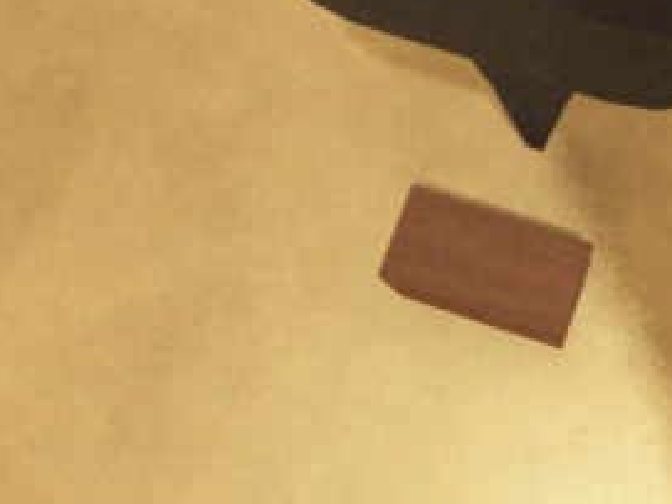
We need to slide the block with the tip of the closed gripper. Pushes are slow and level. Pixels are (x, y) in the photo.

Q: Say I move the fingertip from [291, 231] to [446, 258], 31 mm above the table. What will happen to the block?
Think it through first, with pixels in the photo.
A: In the photo, it goes mostly right.
The center of mass is at [490, 271]. Projected to the push's height, it's at [488, 265].
The push's line passes through the center of mass.
Pushing right, through the center of mass, slides it with almost no turn.
Answer: It slides along with almost no turn.
